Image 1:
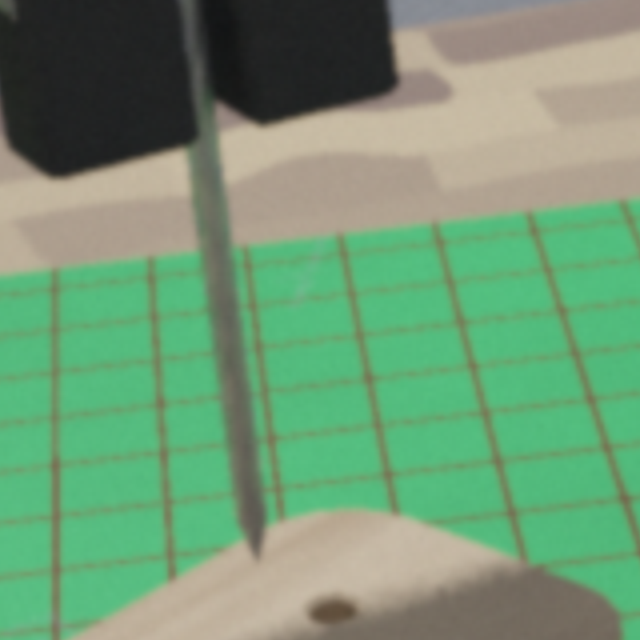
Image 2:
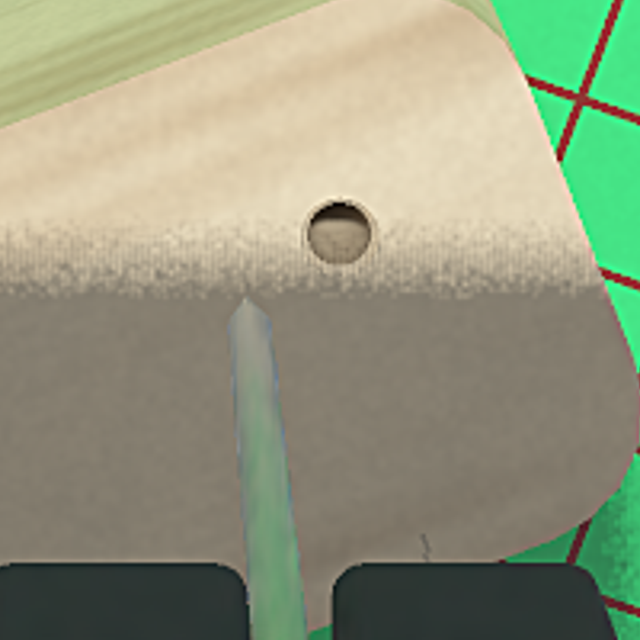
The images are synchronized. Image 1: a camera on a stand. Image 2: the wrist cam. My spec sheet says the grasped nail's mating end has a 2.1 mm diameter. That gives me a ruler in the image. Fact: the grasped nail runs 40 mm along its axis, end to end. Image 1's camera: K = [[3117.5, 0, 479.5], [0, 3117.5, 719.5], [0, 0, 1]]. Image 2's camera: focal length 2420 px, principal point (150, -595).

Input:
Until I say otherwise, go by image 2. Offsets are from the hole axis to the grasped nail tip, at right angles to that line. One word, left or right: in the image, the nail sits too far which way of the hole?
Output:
left
